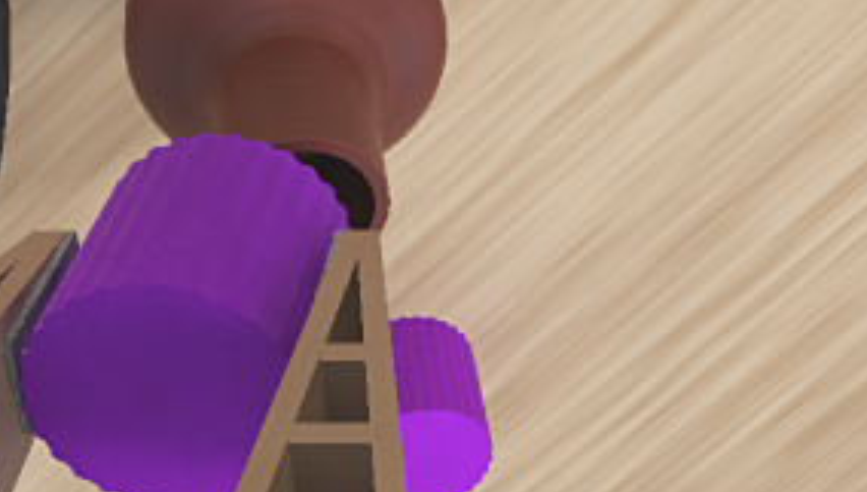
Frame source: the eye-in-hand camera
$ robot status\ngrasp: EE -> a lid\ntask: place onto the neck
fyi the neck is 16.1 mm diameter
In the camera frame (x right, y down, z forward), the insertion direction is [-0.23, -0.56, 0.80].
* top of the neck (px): (305, 208)
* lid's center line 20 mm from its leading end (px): (173, 376)
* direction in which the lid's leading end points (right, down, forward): [0.00, -0.50, 0.87]
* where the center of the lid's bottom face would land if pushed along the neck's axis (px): (230, 203)
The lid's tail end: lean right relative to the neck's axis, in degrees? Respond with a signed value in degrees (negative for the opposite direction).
-14
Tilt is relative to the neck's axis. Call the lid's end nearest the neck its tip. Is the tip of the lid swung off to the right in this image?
Yes.
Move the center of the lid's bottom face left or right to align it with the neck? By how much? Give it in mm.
right, 7 mm
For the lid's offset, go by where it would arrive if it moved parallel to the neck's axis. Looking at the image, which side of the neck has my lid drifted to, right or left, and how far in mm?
Left, 7 mm
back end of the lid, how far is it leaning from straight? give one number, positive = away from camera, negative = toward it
-4°
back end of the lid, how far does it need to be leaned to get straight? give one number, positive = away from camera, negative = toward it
+4°
